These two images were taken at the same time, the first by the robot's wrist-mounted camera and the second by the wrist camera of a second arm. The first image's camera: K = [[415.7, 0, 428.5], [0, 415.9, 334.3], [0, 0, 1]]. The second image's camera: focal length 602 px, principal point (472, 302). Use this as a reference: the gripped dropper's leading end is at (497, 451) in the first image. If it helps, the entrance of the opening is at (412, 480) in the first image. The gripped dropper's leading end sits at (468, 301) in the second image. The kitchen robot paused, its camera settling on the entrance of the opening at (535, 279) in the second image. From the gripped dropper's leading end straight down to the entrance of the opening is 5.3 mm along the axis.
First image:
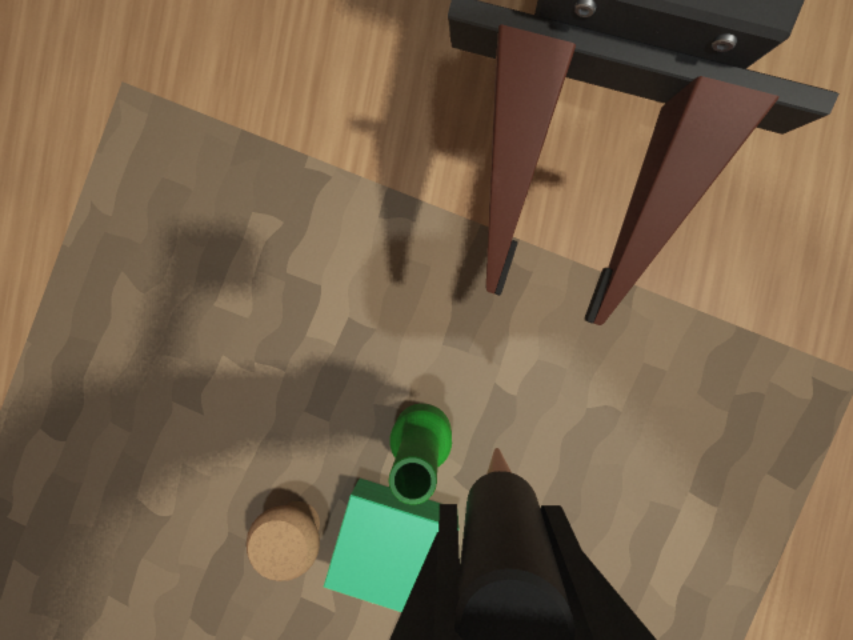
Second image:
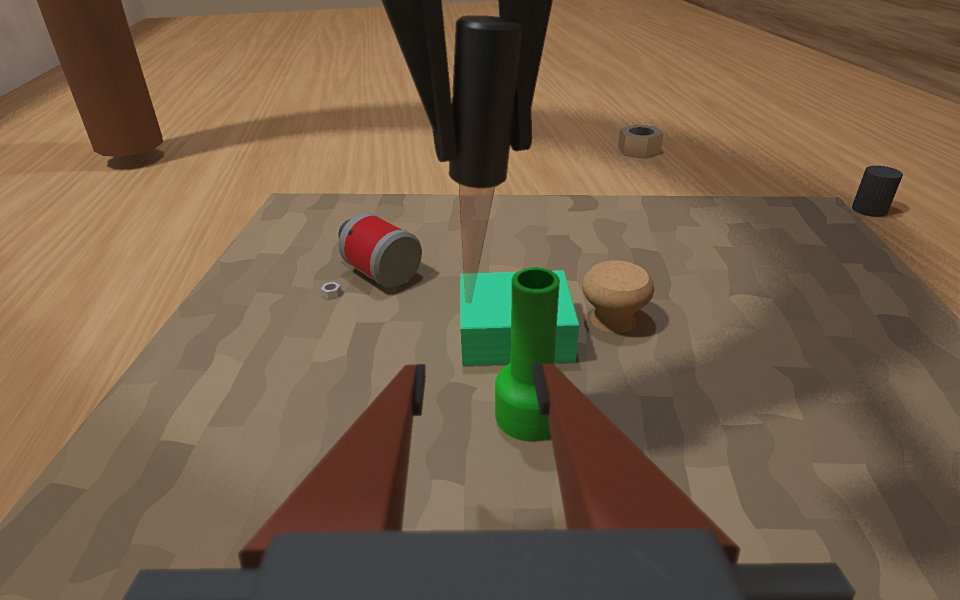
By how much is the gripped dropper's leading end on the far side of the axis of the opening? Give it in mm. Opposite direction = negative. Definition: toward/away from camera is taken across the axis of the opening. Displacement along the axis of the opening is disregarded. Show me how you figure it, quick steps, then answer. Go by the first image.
The first image: tip at (497, 451), opening at (412, 480)
The second image: tip at (468, 301), opening at (535, 279)
Let g be the gap along the axis, d the offset away from the first image's camera, and s the offset to the right in the first image
s ≈ 31.2 mm
In the first image it looks -15.6 mm out along the axis: 0.36 g + 0.9 d - 0.25 s = -15.6
In the second image it looks -8.5 mm out along the axis: 0.84 g + 0.47 d - 0.25 s = -8.5
Solving: g = 5.2 mm, d = -10.7 mm
Final answer: -10.7

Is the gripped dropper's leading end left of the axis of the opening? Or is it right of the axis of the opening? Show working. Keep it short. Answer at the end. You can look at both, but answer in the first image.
Tip at (497, 451), opening at (412, 480)
Gap along the axis ≈ 5.3 mm
Pushed straight in, it lands at (495, 446)
Its miss has a component of 84.7 px right
Scale that way ≈ 2.72 px/mm
Offset = 84.7 / 2.72 = 31.1 mm
Final answer: right

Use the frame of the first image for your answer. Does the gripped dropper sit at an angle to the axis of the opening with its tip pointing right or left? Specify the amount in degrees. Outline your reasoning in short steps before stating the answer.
Tip at (497, 451)
50 mm back along its center line: (503, 514)
If it were straight, that would be at (524, 515)
The difference has a component of 21.0 px left
At about 4.29 px/mm, that's 21.0 / 4.29 = 4.9 mm
Its back end leans asin(4.9 / 50) = 6° that way, so its tip points right
Final answer: right, 6°
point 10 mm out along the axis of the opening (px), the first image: (410, 491)
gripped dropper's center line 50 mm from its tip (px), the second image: (478, 159)
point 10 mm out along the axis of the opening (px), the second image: (536, 256)
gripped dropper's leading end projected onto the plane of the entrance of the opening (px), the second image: (468, 314)
